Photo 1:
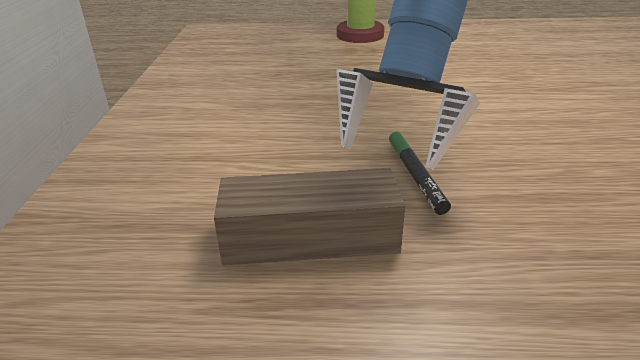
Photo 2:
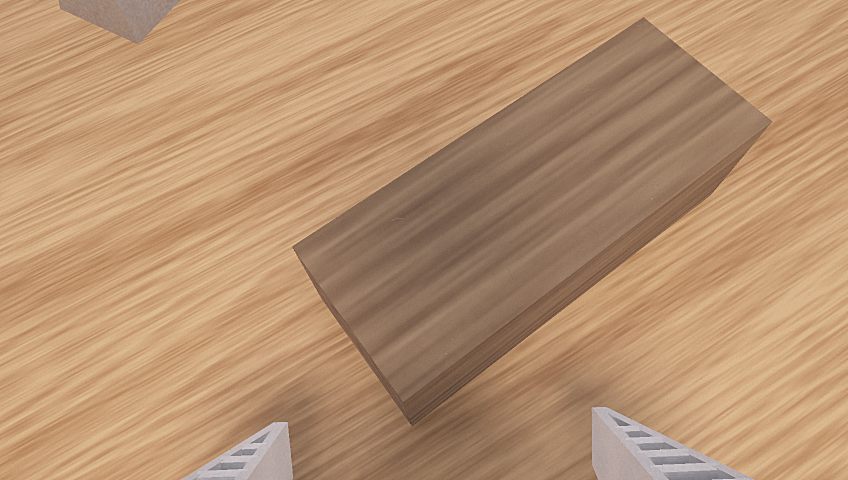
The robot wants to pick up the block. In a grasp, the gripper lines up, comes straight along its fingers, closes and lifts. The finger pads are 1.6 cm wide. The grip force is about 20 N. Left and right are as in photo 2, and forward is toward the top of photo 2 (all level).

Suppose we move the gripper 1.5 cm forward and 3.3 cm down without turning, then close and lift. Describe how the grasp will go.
It slips out as the fingers close.

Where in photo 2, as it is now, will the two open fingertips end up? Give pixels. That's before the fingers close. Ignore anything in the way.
(319, 410) and (563, 399)
